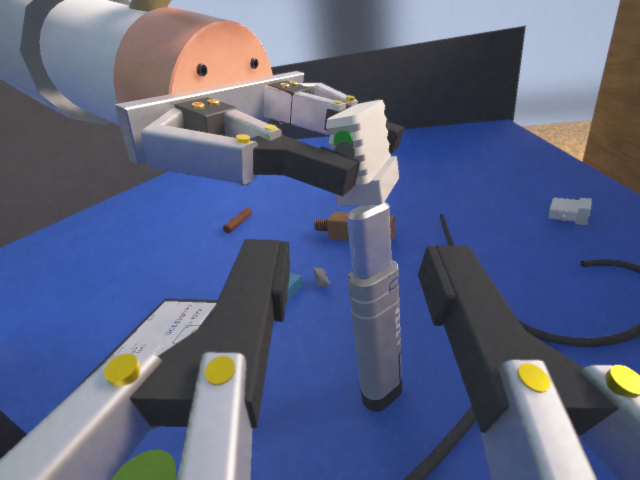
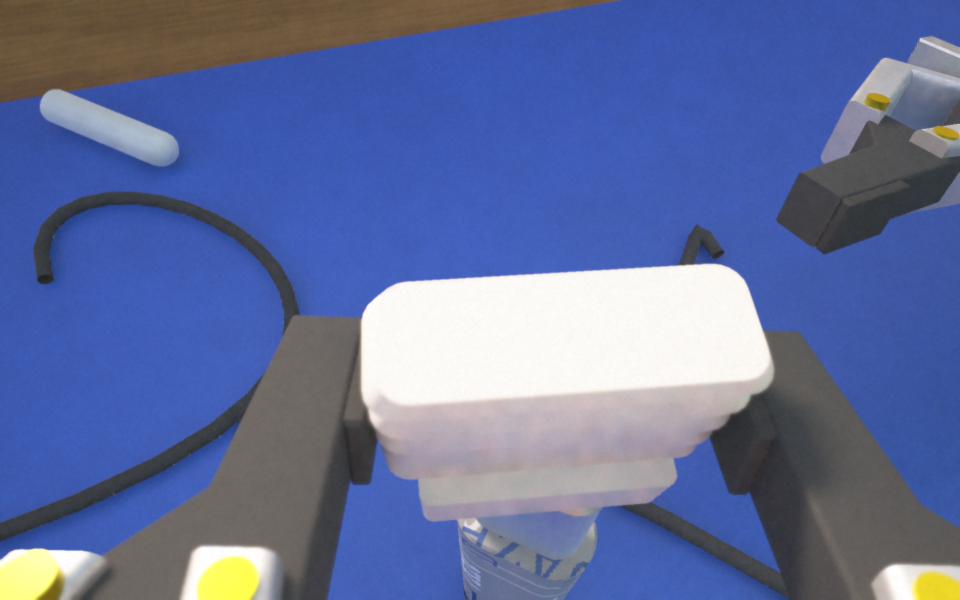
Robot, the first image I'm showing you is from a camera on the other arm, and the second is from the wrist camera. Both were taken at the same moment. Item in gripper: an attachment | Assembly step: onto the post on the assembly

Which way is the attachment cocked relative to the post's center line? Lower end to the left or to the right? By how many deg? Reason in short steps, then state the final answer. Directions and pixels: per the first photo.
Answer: Lower end at [369, 191]
30 mm back along its center line: [359, 122]
If it were straight, that would be at [364, 121]
The difference has a component of 5.7 px to the left
At about 2.47 px/mm, that's 5.7 / 2.47 = 2.3 mm
Its top leans asin(2.3 / 30) = 4° that way, so its lower end points to the right
So: Right, 4°
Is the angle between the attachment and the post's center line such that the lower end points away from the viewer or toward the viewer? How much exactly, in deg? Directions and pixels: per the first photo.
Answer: 0°
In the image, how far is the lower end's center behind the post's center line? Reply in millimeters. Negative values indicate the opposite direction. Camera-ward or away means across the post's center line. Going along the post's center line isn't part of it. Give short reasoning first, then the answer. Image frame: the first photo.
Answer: The first photo: lower end at [369, 191], post at [367, 206]
The second photo: lower end at [531, 439], post at [541, 459]
Let g be the gap along the axis, d the offset away from the first photo's camera, and s the offset to the right in the first photo
s ≈ 1.3 mm
In the first photo it looks 6.8 mm out along the axis: 0.92 g + 0.39 d = 6.8
In the second photo it looks -1.9 mm across the axis (right is positive): -0.77 d - 0.64 s = -1.9
Solving: g = 6.8 mm, d = 1.4 mm
So: 1.4
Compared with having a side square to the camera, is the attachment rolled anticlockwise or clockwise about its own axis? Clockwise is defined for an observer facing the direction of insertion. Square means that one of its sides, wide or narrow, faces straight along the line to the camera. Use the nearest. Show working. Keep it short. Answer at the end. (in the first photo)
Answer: Across its lower end, its midline runs from [348, 192] to [392, 189]
Square to the camera, that would run from [347, 194] to [392, 187]
So it's rolled about 20° clockwise
So: Clockwise
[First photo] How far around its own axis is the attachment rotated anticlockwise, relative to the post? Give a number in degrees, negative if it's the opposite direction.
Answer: 30
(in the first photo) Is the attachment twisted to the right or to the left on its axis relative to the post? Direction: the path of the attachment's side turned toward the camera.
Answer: Right
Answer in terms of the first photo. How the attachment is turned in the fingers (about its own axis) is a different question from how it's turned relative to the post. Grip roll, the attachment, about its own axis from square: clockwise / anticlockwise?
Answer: Anticlockwise
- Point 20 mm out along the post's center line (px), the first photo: [364, 163]
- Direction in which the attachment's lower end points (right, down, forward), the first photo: [0.21, 0.88, 0.43]
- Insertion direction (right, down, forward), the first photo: [0.13, 0.89, 0.44]
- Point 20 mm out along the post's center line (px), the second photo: [554, 406]
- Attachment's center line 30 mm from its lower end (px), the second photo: [562, 353]
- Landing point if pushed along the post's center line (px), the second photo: [528, 455]
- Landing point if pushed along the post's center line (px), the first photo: [370, 205]
